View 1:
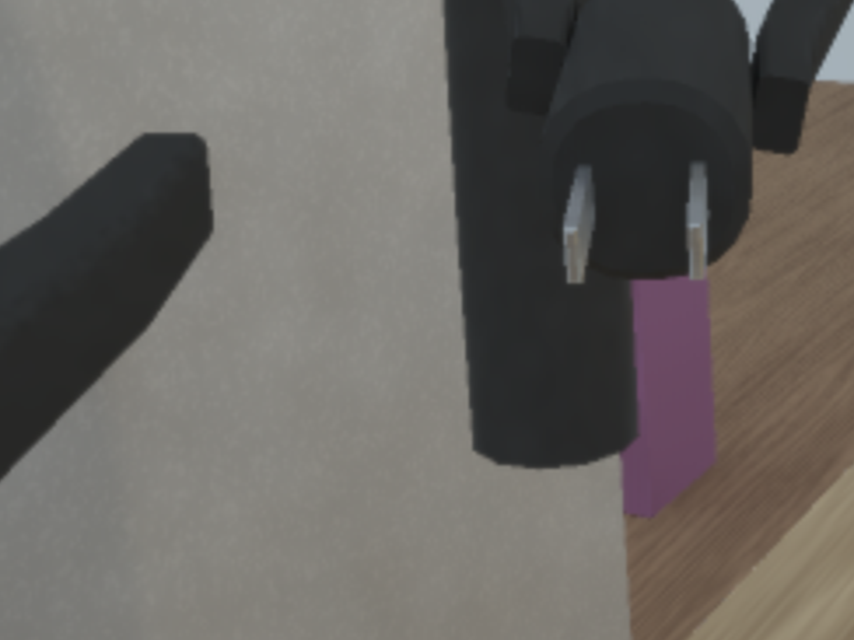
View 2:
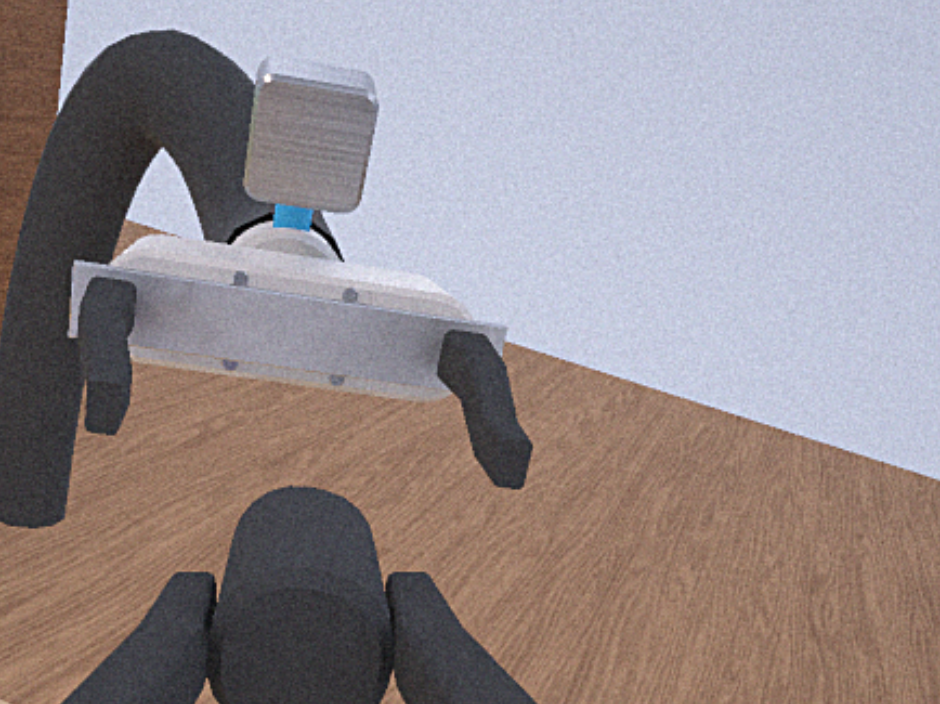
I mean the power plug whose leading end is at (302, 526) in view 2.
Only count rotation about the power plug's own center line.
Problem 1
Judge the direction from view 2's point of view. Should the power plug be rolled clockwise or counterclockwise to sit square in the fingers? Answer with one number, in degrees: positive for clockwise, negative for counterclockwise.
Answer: -12
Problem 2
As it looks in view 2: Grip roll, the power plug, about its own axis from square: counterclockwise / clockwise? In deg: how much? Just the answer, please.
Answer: Clockwise, 12°
